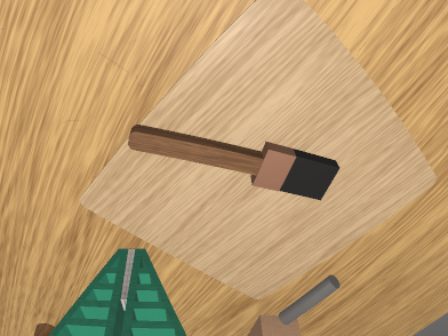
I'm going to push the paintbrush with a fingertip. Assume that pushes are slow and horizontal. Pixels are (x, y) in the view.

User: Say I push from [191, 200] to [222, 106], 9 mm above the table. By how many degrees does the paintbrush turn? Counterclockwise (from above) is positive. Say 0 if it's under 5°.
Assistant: -35
